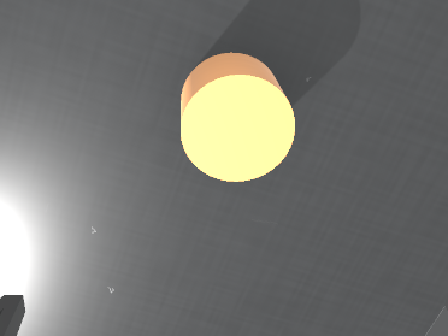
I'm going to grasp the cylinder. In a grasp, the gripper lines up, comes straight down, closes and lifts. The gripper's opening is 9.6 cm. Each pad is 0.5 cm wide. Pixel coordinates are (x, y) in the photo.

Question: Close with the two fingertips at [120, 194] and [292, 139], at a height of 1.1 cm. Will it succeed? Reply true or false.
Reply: false
